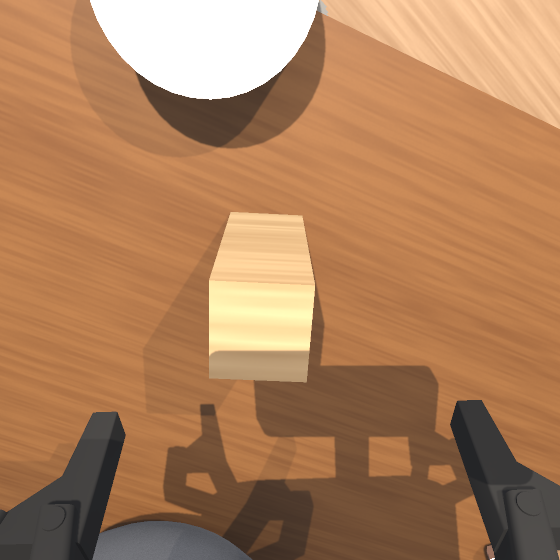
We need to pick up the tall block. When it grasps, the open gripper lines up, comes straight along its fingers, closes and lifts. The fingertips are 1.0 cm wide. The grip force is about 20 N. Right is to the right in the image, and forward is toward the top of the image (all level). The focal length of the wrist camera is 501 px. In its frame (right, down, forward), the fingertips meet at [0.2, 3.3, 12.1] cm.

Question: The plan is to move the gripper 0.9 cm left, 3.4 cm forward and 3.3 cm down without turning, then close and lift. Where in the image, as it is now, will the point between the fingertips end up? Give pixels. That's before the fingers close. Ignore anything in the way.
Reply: [252, 242]

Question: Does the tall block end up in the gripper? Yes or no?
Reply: Yes
